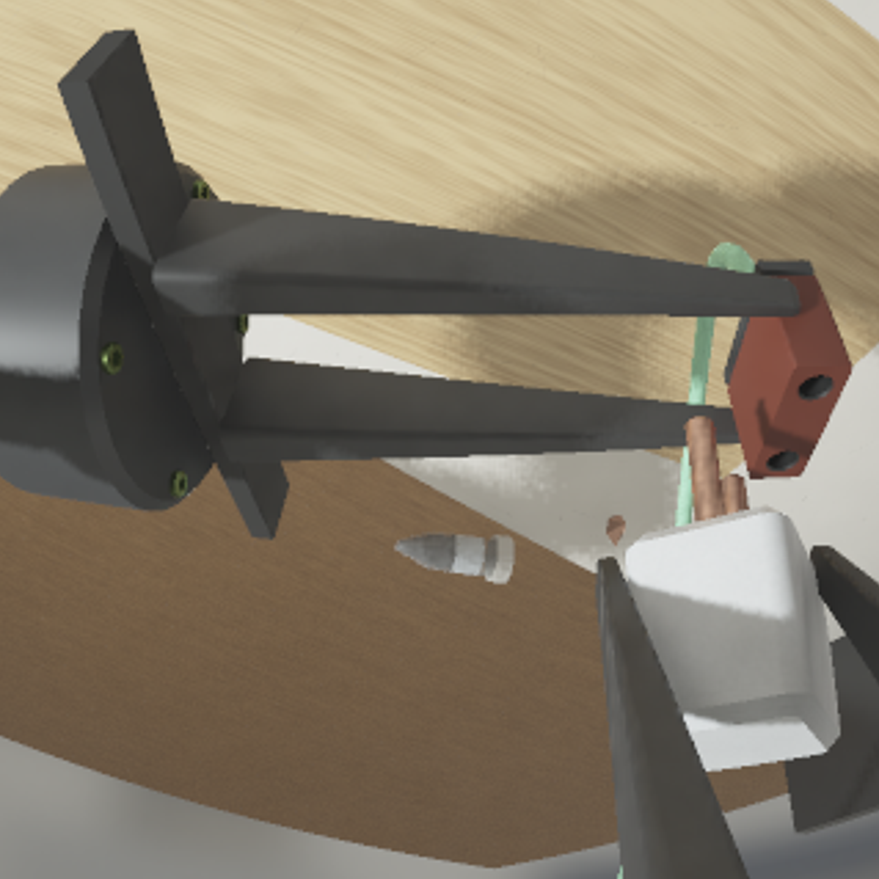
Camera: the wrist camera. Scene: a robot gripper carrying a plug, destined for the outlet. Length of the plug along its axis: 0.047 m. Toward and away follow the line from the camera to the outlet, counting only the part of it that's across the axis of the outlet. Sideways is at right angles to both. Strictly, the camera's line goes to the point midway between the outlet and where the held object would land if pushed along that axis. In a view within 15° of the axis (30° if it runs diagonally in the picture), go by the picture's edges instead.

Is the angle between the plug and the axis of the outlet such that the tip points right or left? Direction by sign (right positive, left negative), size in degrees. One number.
5
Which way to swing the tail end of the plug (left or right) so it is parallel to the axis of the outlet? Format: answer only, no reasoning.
Right
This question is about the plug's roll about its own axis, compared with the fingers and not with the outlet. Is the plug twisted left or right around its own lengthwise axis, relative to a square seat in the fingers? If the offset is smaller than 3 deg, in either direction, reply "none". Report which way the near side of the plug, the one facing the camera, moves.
Left
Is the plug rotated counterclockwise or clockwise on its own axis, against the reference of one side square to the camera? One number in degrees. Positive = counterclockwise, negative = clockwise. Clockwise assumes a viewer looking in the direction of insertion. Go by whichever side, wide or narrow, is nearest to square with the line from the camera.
12
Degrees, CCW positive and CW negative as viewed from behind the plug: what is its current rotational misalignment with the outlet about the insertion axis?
29°
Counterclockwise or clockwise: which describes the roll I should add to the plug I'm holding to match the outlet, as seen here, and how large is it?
Clockwise, 29°.
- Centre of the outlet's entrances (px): [798, 426]
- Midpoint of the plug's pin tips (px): [716, 452]
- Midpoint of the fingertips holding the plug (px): [715, 567]
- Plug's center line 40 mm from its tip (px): [741, 697]
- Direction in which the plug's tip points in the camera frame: [0.06, -0.77, 0.63]
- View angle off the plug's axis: 59 deg
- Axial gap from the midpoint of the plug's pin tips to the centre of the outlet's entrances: 1 mm
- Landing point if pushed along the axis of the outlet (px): [715, 444]
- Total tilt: 5 deg
